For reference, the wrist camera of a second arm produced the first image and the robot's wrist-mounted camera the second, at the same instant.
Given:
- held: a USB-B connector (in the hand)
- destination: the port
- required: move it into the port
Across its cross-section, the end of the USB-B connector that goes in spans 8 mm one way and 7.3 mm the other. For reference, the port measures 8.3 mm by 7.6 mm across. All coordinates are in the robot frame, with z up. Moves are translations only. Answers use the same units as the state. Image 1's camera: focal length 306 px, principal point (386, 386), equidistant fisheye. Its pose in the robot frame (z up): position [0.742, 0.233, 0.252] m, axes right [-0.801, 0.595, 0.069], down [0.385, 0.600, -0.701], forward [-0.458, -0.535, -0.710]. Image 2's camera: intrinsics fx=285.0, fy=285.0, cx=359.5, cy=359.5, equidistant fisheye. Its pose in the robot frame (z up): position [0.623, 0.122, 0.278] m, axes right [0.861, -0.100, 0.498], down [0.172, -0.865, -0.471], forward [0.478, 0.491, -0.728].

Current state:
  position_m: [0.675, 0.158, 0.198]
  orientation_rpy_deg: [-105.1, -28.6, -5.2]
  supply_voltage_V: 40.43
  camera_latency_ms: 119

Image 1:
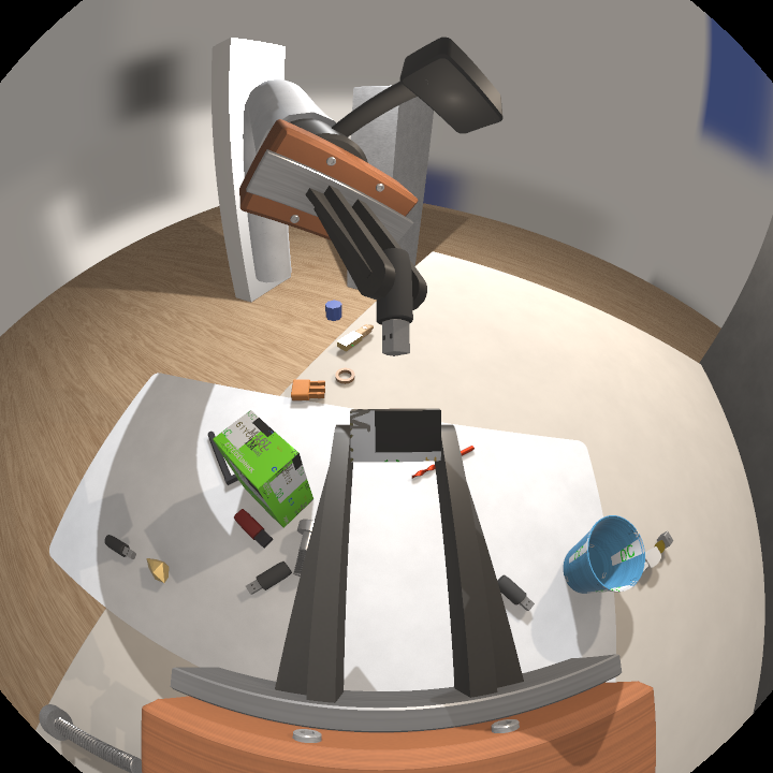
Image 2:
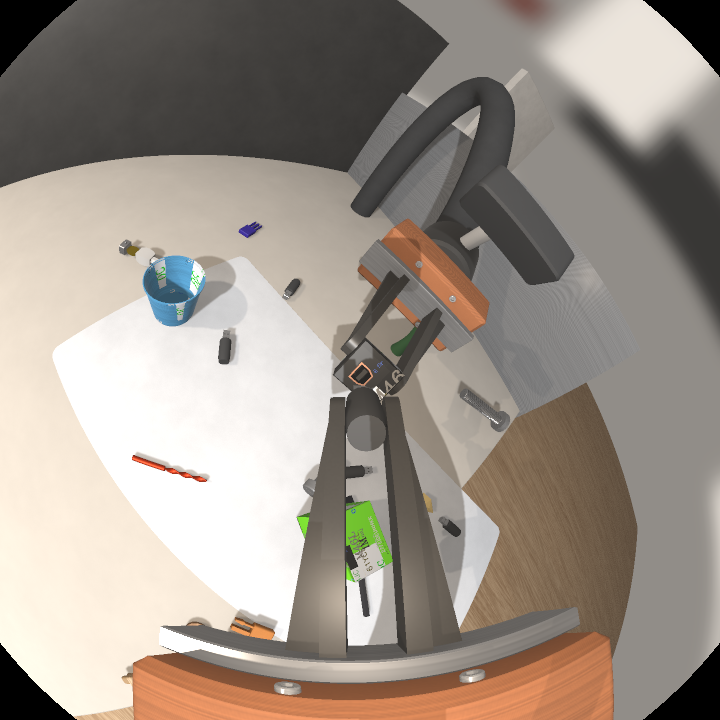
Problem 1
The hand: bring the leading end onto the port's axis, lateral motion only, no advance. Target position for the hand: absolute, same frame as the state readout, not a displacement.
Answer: [0.675, 0.161, 0.201]
